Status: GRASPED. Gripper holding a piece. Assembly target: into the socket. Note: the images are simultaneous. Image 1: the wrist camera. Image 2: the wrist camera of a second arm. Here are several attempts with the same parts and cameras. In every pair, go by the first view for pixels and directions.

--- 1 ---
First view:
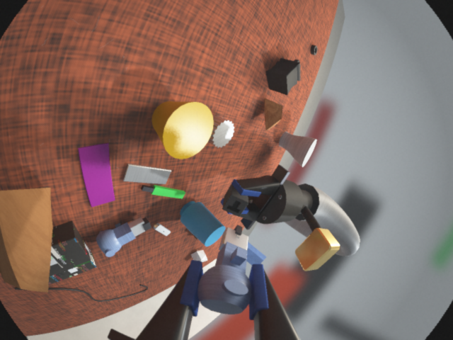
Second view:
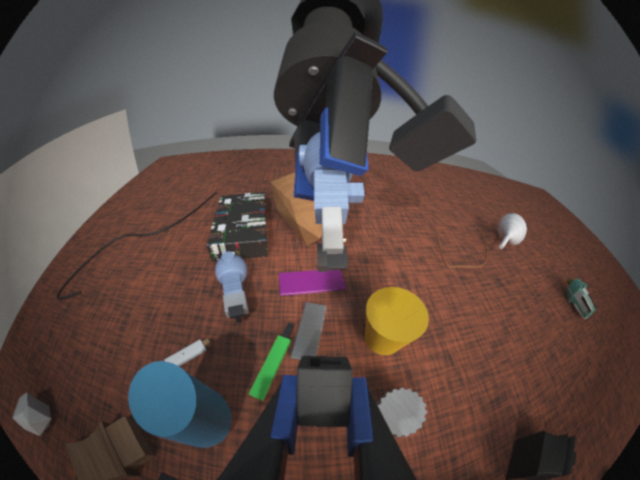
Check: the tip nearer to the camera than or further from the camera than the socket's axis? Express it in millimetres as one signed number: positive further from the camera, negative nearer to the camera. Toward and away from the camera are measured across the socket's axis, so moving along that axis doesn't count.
-1.7

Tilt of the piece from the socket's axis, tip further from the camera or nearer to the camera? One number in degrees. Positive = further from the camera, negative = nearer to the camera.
1

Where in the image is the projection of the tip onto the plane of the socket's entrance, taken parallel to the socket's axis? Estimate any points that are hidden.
[236, 204]

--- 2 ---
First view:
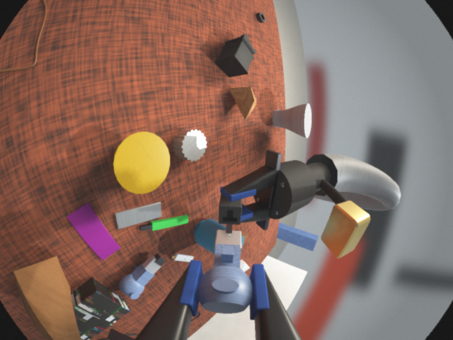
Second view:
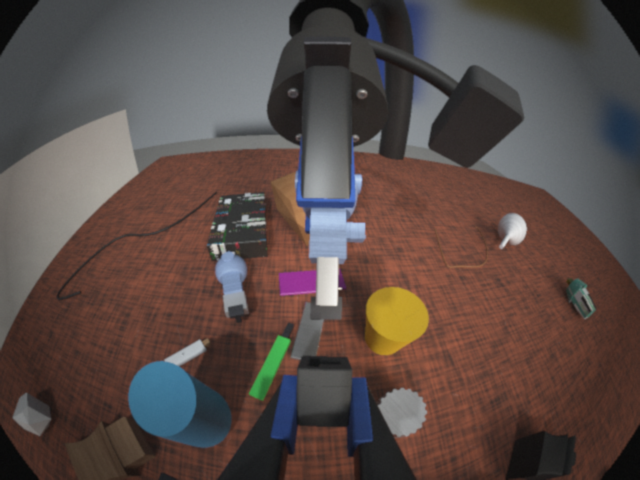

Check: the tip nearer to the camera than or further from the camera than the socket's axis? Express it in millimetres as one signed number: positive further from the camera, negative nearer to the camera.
0.0

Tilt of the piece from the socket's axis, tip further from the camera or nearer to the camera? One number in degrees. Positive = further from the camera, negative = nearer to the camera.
0

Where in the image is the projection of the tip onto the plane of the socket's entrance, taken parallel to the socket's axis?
[229, 216]

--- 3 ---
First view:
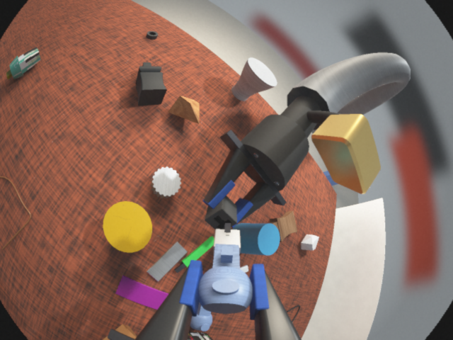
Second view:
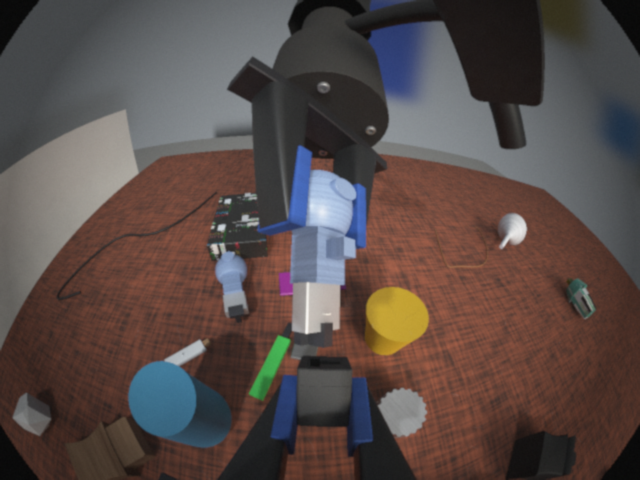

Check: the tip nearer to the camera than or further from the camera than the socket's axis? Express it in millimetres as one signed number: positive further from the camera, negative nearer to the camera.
-0.8

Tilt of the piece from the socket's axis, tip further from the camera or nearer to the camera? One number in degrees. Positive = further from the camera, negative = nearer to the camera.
0

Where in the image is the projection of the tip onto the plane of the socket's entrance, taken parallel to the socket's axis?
[227, 221]

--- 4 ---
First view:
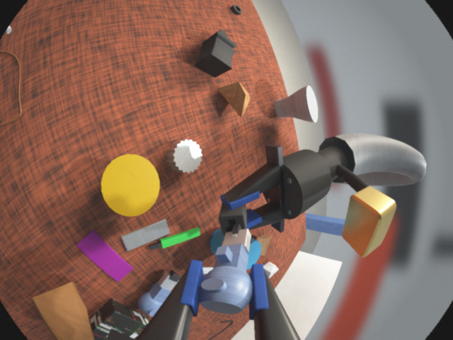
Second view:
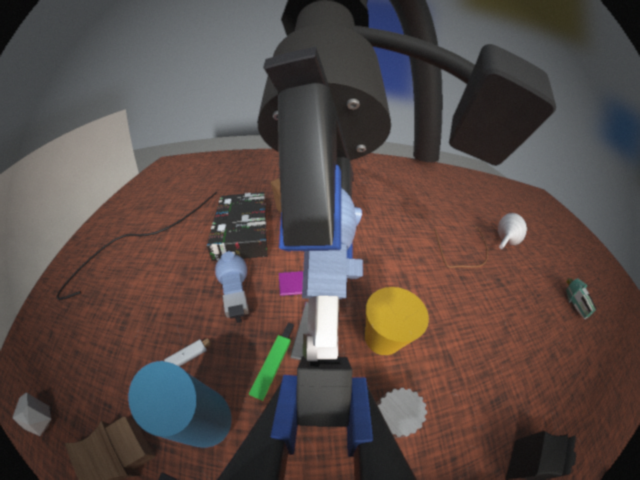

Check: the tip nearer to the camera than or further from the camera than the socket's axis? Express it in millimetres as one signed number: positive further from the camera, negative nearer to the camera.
0.5

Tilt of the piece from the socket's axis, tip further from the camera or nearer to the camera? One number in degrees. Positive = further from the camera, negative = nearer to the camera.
-1

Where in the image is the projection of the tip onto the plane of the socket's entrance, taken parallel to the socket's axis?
[239, 226]

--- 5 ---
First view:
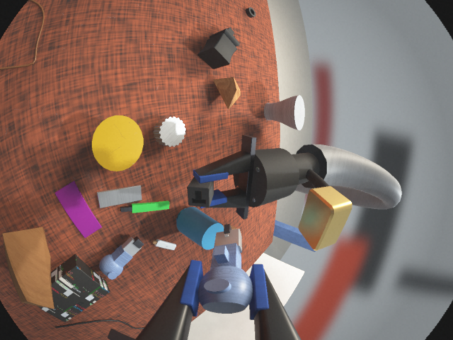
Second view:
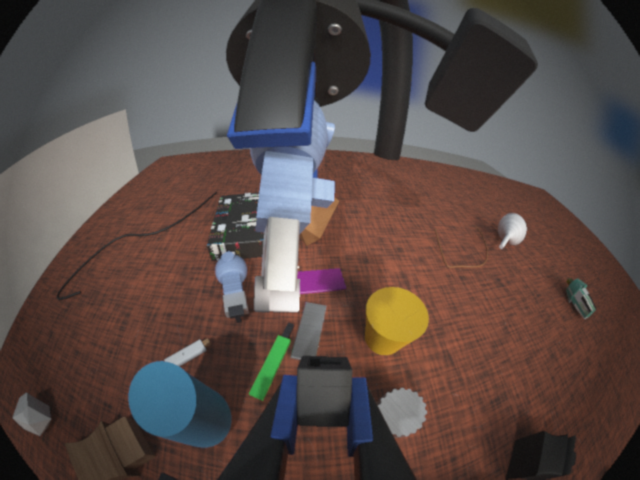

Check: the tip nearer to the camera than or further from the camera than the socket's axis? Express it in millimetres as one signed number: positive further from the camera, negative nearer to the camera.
6.7

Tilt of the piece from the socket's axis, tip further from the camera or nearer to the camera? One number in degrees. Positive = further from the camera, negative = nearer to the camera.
1

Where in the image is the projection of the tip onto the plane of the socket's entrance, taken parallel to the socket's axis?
[230, 213]
